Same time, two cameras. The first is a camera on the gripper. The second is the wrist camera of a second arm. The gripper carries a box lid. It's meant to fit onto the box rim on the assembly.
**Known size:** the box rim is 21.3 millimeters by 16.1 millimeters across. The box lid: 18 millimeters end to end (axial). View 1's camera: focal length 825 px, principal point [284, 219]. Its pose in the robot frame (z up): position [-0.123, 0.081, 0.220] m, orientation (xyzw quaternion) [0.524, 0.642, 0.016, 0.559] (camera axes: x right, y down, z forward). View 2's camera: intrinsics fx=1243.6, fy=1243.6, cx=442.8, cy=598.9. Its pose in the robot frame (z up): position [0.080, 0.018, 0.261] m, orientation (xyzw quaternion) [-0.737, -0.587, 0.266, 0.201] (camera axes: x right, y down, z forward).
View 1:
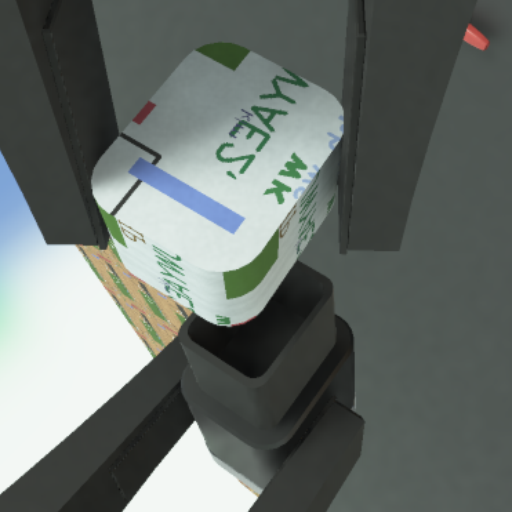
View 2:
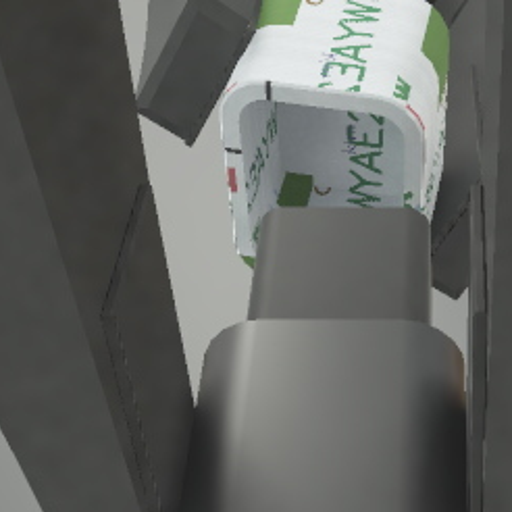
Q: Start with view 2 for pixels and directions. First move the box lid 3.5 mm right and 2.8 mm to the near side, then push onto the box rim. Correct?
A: No. Tilt the box lid's back end 8° left and 4° to the far side, pivoting on its leading end. Turn it 3° clockwise, as seen from its back end. Then make that move, and slide it straight on.
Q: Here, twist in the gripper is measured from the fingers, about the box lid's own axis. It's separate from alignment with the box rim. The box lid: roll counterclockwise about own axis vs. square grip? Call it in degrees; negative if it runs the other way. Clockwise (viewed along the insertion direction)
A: -31
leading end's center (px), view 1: [229, 218]
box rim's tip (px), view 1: [256, 310]
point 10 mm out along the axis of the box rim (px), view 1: [249, 278]
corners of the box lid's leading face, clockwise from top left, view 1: [218, 111], [349, 183], [240, 342], [102, 256]
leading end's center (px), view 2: [324, 197]
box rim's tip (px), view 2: [350, 297]
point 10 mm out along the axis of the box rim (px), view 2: [354, 233]
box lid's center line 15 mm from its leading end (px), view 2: [349, 113]
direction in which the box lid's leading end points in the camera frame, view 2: [-0.14, 0.83, -0.54]
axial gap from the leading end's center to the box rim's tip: 19.3 mm
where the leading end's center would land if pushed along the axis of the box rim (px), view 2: [313, 315]
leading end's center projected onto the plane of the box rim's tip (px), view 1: [245, 286]
